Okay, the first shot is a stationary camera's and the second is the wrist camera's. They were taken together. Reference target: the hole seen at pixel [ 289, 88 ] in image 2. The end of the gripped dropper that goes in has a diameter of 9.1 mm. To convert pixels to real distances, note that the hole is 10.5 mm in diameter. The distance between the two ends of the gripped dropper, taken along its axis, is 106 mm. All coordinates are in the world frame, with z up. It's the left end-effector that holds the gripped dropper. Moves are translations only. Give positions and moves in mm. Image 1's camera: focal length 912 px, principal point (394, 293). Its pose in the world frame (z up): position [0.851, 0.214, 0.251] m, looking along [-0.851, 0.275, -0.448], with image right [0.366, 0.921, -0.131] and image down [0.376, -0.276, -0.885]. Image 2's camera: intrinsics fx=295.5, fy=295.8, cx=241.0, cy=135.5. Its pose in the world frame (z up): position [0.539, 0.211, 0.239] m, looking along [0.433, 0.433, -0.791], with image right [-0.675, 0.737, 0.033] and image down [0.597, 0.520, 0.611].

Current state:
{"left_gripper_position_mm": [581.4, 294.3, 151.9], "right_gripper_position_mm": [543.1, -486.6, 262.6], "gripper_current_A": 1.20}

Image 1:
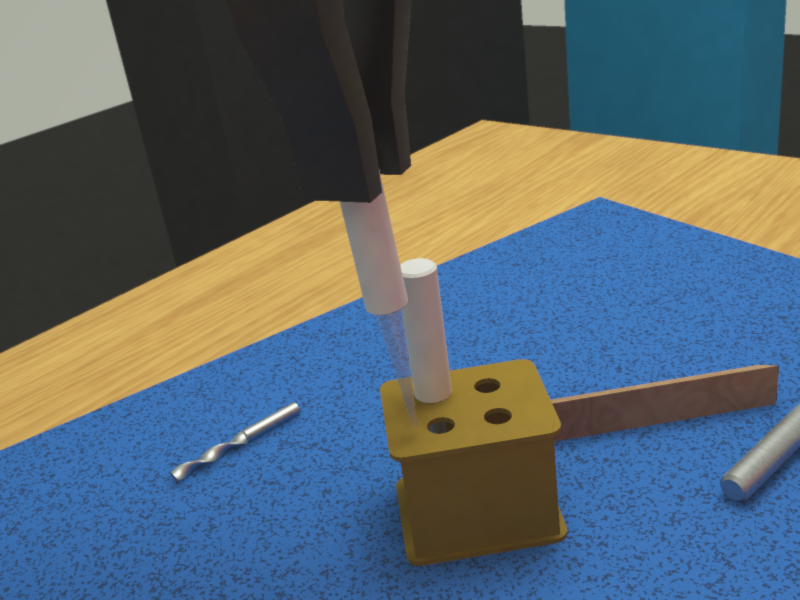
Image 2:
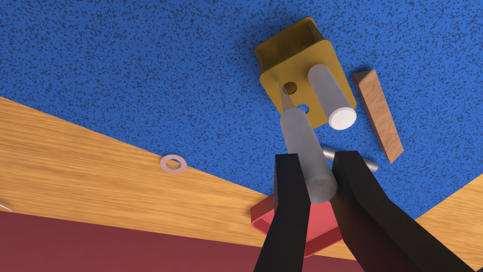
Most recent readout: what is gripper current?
1.20 A
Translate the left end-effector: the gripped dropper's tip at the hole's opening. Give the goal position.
[580.6, 304.6, 147.7]
